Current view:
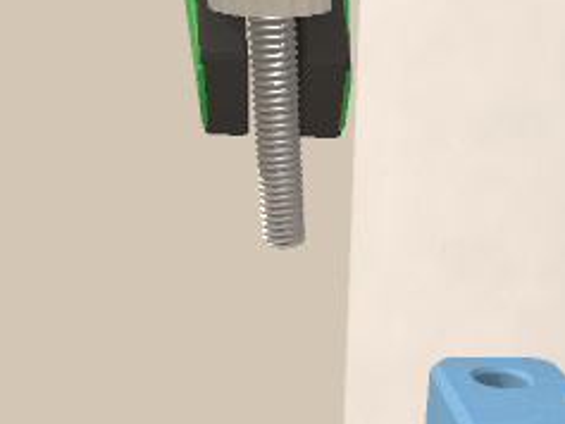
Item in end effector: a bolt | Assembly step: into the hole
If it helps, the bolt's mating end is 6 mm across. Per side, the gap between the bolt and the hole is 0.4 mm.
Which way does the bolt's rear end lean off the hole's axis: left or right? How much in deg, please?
2° left

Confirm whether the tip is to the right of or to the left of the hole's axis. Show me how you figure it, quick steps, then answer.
Tip at (284, 240), hole at (502, 377)
Gap along the axis ≈ 10.2 mm
Pushed straight in, it lands at (284, 313)
Its miss has a component of 218.8 px left
Scale that way ≈ 7.42 px/mm
Offset = 218.8 / 7.42 = 29.5 mm
=> Left

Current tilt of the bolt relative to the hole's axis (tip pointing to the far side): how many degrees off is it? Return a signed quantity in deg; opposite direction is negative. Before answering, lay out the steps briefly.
If it were straight, the bolt would be seen about 79° from end-on
It's seen about 69° from end-on
Its rear end leans 79 - 69 = 10° to the near side, so its tip points to the far side
=> +10

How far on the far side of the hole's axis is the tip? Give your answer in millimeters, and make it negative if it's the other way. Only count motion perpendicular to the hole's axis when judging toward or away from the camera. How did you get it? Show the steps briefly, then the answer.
Tip at (284, 240), hole at (502, 377)
Gap along the axis ≈ 10.2 mm
Pushed straight in, it lands at (284, 313)
Its miss has a component of 50.3 px to the far side
Scale that way ≈ 2.29 px/mm
Offset = 50.3 / 2.29 = 22.0 mm
=> +22.0
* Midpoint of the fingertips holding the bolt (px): (275, 100)
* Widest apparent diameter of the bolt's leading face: 41 px
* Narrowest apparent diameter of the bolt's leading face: 16 px
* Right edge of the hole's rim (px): (529, 378)
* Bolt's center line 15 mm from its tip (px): (277, 124)
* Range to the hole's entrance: 10.3 cm
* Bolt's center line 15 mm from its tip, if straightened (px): (283, 120)
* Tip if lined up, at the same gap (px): (513, 293)
